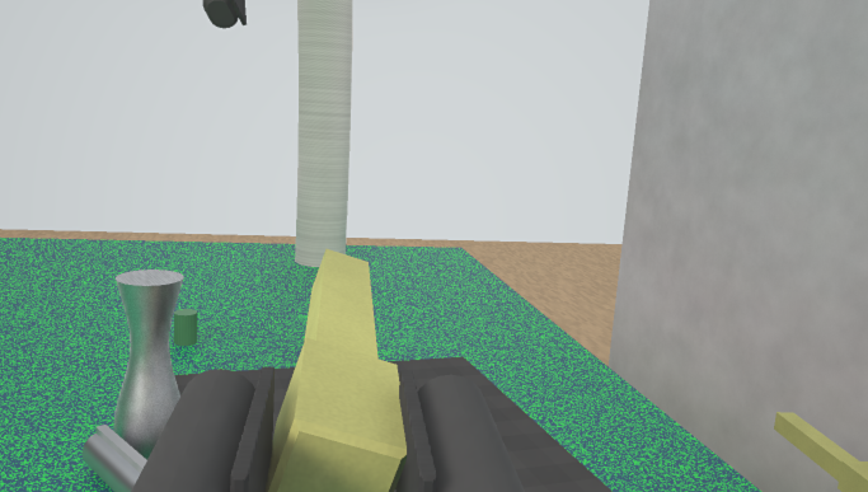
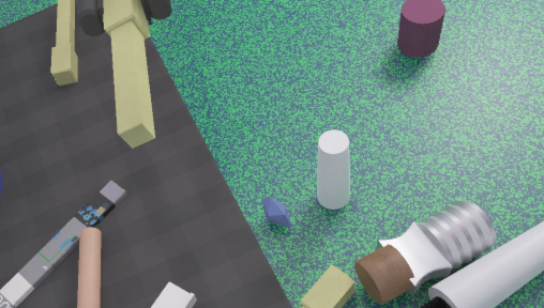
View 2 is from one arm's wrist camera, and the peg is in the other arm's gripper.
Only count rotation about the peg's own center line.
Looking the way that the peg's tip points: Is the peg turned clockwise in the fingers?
Yes

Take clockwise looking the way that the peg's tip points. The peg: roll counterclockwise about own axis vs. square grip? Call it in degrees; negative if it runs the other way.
-16

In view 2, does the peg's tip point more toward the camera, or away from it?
Toward

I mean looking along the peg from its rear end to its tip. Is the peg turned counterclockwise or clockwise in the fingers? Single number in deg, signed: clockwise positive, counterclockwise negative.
16
